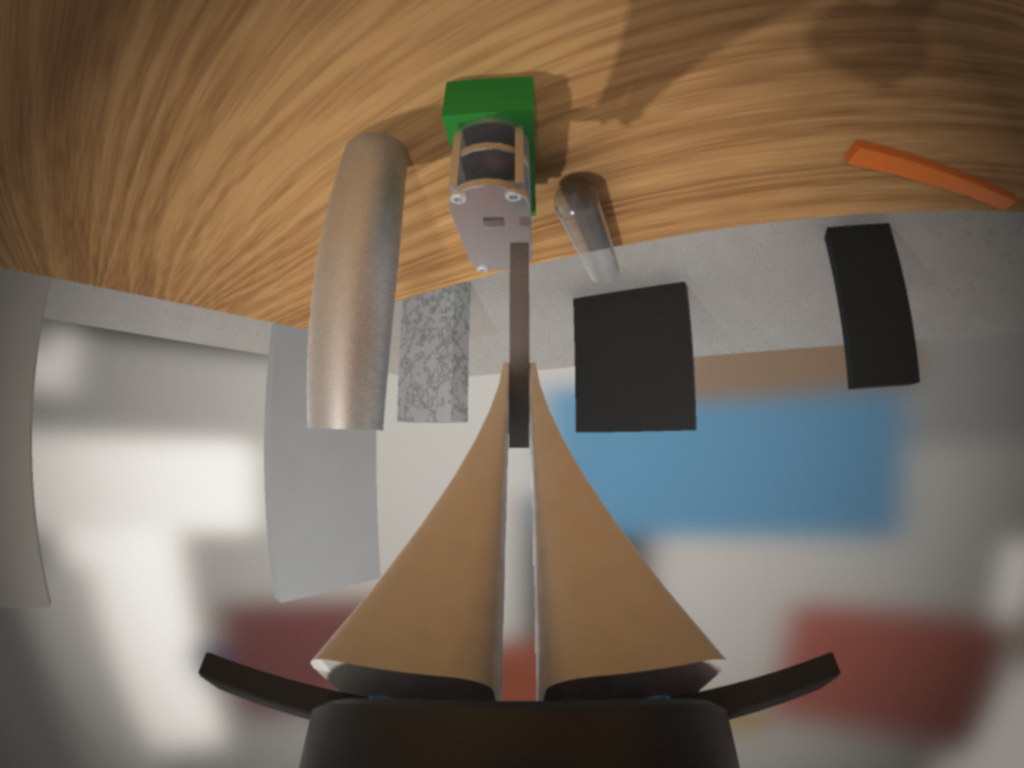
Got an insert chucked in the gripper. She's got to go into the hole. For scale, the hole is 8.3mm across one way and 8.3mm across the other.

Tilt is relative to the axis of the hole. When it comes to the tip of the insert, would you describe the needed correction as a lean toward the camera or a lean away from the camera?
Away
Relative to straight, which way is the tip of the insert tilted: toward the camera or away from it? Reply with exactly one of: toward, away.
toward
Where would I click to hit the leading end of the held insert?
[519, 246]
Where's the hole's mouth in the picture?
[494, 222]
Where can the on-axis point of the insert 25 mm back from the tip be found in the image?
[519, 305]
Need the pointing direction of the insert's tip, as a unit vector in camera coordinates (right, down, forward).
[0.00, -1.00, 0.09]
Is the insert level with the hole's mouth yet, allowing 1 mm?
No
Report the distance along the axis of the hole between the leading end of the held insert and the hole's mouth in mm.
11 mm
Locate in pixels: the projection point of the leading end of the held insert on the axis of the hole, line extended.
[493, 245]
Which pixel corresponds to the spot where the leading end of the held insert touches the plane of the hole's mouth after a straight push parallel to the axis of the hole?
[519, 223]
